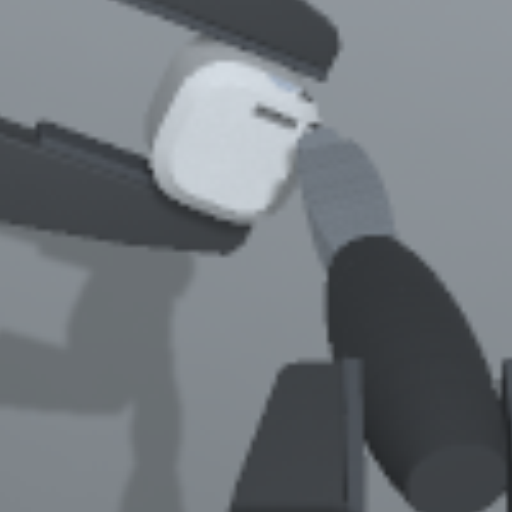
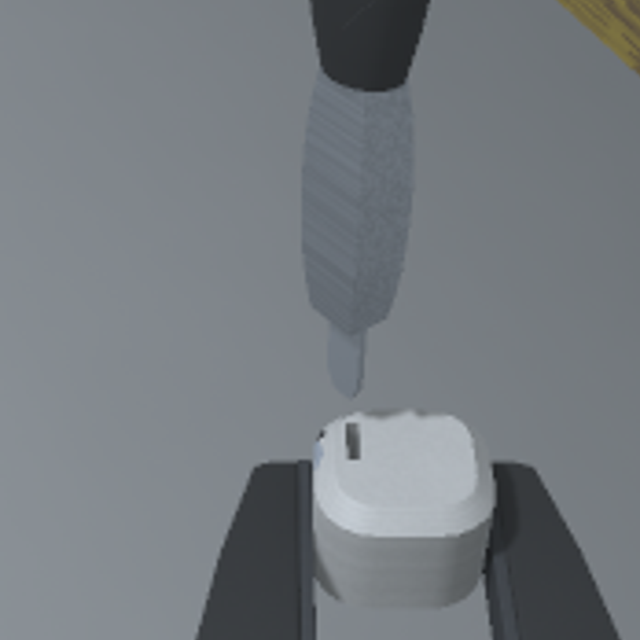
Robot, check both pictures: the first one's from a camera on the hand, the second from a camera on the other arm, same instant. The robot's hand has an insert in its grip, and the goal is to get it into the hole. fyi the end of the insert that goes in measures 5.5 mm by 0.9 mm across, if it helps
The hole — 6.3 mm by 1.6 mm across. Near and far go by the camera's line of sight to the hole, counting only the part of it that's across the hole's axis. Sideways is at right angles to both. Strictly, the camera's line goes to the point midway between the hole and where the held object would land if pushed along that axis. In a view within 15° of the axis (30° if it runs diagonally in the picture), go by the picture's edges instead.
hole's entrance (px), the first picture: (275, 117)
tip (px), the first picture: (313, 131)
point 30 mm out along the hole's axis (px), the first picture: (308, 199)
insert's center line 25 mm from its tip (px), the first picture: (343, 203)
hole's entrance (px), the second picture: (353, 440)
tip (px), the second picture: (343, 392)
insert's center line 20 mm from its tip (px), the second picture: (352, 259)
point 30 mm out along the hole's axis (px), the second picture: (364, 235)
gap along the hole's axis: 3.4 mm
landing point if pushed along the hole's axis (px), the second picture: (342, 413)
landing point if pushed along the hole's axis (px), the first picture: (309, 123)
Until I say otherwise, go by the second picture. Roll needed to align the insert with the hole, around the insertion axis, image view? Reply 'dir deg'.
cw 38
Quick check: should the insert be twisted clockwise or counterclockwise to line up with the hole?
clockwise
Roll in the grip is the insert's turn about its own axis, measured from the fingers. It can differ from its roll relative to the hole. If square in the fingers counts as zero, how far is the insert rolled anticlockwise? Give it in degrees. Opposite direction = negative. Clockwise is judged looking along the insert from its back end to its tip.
13
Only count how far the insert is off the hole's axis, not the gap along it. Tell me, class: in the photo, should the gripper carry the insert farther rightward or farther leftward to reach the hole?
It should carry it farther rightward.
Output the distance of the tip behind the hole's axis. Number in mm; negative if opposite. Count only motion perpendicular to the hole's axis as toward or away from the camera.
4.5
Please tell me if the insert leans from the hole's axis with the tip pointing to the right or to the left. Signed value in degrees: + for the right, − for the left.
-1
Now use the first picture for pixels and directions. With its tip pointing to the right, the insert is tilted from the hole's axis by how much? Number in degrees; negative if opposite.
1
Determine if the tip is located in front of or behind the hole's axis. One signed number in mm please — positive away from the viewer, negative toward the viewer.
2.7
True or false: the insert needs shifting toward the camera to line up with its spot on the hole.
True
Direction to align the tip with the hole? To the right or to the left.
left
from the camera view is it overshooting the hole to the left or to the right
to the right
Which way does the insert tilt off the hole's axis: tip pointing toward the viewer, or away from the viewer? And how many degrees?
0 deg
